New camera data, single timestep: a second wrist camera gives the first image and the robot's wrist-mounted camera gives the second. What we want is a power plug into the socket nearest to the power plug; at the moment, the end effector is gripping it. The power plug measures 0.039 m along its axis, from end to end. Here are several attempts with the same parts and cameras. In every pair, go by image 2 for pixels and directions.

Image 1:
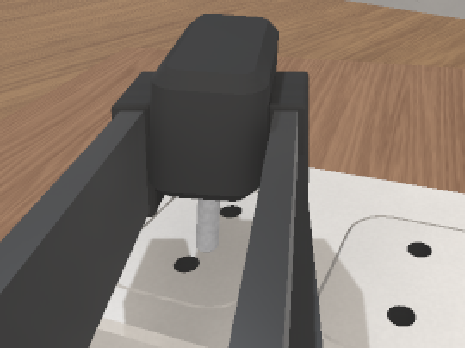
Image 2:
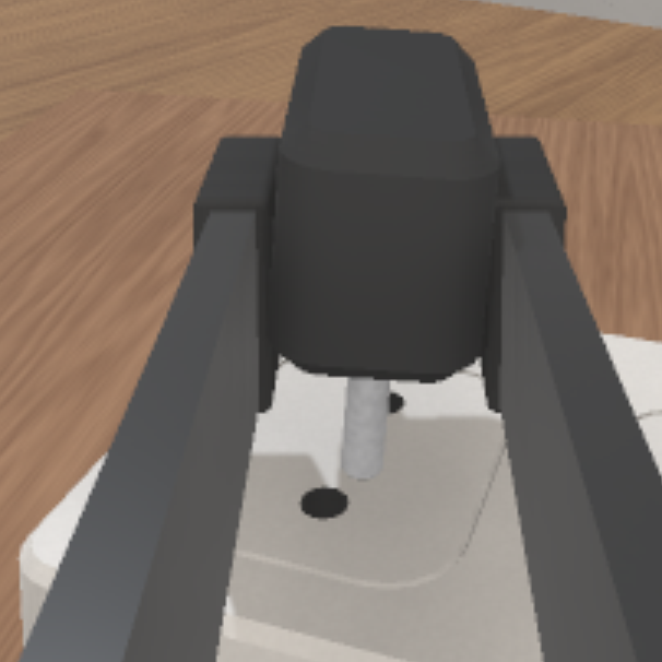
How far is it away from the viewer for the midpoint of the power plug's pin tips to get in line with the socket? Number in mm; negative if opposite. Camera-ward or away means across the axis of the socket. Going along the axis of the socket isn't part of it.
-2
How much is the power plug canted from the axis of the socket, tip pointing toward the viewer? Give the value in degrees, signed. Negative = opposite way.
-2
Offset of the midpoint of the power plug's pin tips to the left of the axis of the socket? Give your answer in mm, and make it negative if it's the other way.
-1
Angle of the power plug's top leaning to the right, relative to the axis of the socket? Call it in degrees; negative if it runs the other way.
4
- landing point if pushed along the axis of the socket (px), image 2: (362, 437)

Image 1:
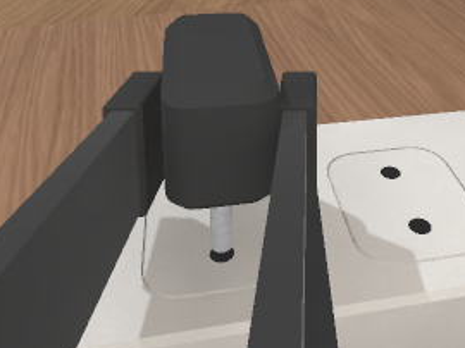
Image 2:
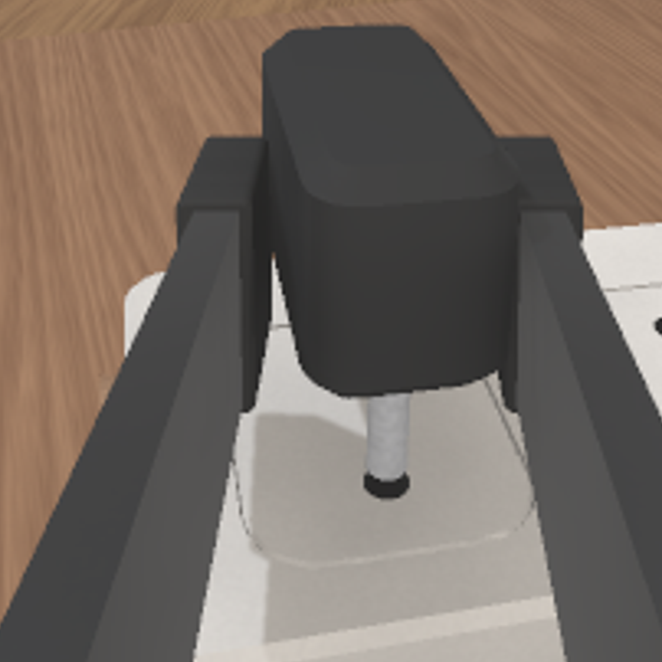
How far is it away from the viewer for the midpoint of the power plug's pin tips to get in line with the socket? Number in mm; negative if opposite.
0
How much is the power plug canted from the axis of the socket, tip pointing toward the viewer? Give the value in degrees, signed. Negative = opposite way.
1
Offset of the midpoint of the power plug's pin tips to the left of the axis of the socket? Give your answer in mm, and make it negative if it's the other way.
0
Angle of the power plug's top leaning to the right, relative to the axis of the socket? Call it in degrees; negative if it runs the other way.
0
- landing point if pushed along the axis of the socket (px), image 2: (367, 419)

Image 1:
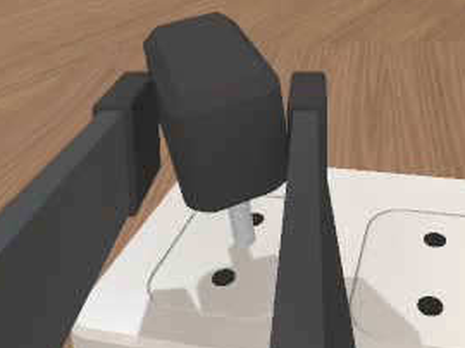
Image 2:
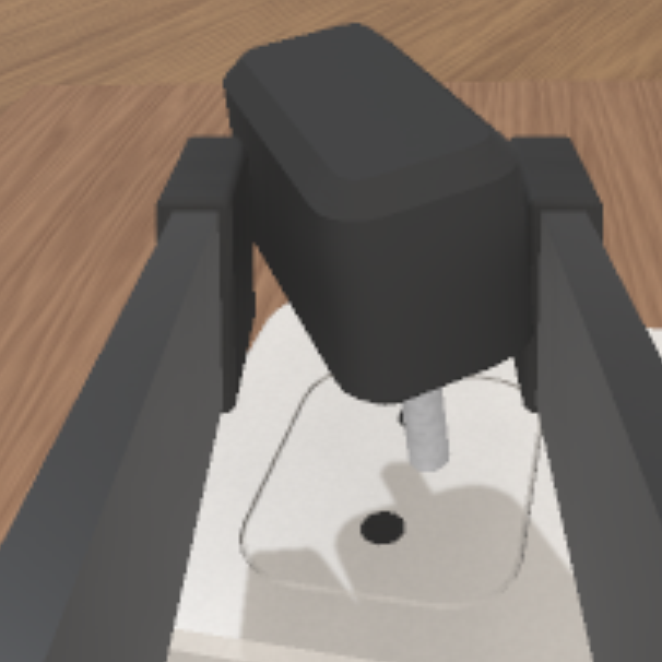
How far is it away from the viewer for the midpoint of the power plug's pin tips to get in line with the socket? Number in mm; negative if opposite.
2
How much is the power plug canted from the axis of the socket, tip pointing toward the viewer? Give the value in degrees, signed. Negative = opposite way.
-5
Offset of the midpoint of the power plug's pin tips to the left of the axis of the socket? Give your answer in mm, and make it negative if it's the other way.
0
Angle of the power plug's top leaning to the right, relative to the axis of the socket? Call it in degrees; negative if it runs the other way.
-4
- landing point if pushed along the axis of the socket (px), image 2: (398, 480)

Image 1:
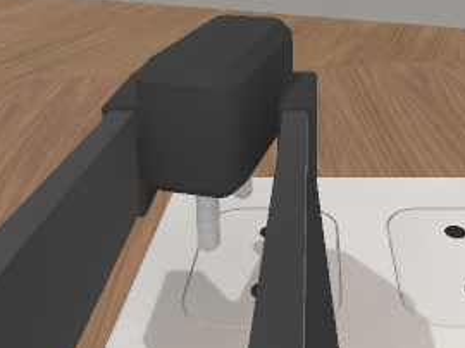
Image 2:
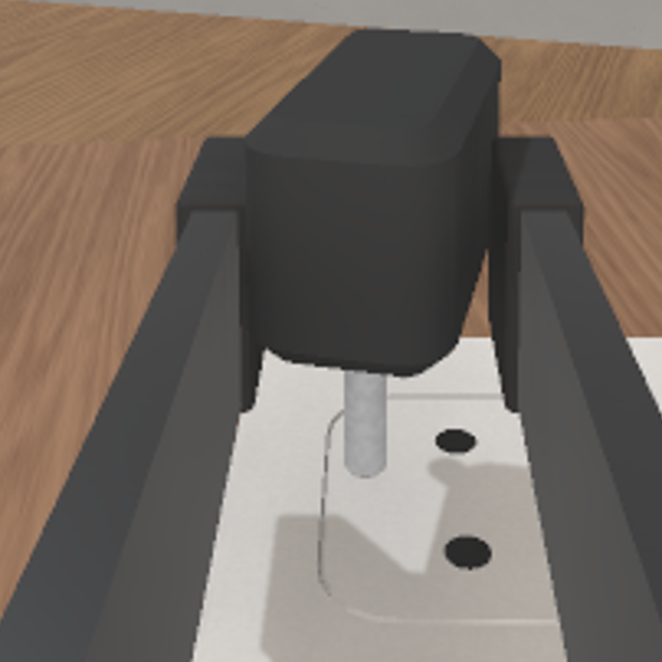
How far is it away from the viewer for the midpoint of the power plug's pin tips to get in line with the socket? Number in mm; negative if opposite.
0
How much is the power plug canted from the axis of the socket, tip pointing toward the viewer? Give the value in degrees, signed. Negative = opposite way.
0
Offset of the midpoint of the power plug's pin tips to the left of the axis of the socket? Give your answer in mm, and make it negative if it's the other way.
8
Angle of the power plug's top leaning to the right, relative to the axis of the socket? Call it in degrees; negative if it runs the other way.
0
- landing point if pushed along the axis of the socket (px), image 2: (386, 489)

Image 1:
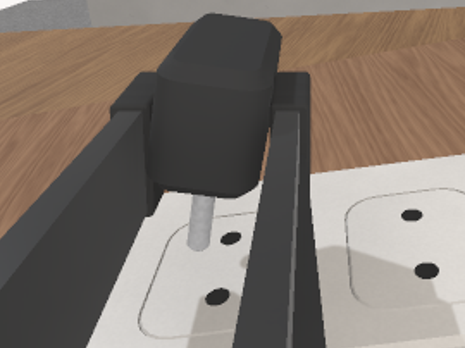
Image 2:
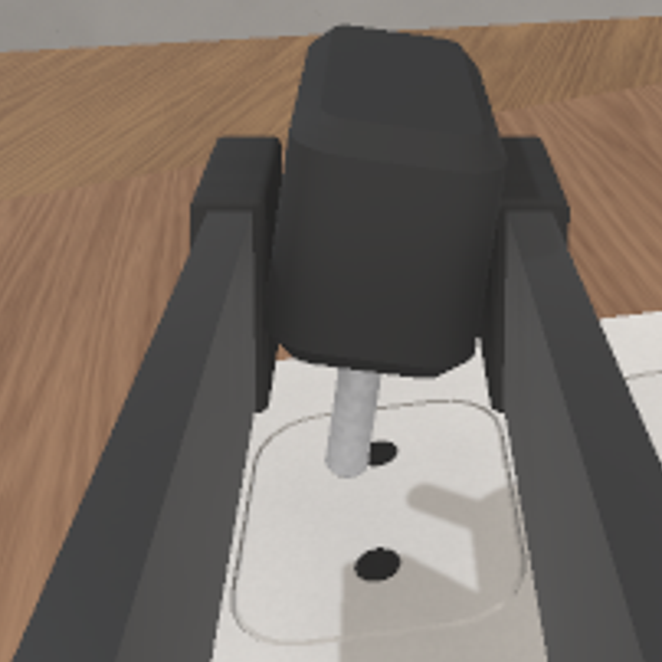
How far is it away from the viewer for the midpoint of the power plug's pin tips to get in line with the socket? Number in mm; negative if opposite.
1
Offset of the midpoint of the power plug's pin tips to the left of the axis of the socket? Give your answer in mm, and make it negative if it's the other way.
2
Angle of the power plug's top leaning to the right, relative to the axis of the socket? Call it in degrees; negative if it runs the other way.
16
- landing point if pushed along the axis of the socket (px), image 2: (363, 514)
